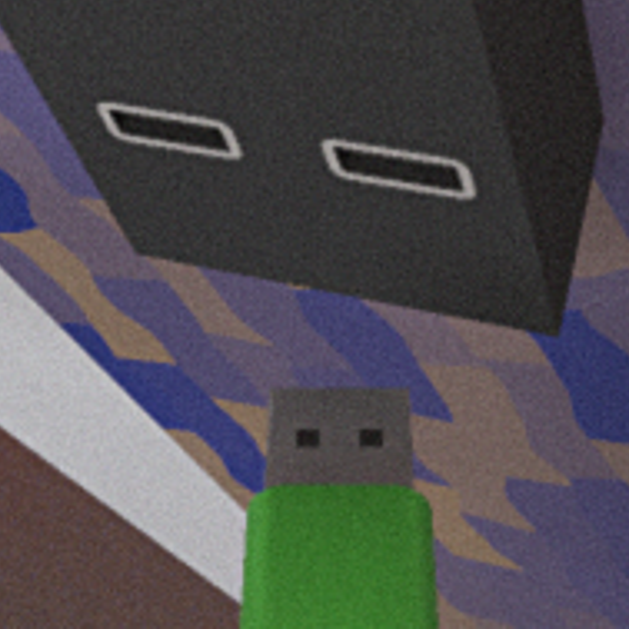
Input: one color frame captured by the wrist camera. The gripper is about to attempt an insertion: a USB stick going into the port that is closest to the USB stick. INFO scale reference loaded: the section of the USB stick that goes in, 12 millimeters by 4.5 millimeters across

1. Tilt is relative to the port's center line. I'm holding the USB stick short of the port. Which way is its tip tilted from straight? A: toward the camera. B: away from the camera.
B
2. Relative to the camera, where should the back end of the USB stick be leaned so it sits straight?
Away from the camera
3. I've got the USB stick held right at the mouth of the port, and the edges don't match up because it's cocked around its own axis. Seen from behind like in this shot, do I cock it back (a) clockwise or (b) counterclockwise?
b
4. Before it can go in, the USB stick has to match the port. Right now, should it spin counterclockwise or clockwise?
counterclockwise
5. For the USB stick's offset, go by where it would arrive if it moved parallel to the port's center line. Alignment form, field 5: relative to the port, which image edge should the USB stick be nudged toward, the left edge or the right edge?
Left edge
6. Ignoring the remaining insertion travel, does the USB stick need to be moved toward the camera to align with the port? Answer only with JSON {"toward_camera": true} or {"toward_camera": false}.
{"toward_camera": false}
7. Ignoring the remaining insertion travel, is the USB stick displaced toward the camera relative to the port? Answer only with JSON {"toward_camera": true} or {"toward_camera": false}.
{"toward_camera": true}
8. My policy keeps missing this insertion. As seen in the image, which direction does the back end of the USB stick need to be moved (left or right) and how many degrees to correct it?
Left, 12 degrees
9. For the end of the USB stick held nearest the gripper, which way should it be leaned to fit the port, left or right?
left
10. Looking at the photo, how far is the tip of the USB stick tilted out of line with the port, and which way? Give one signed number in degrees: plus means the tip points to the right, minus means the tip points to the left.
-12°
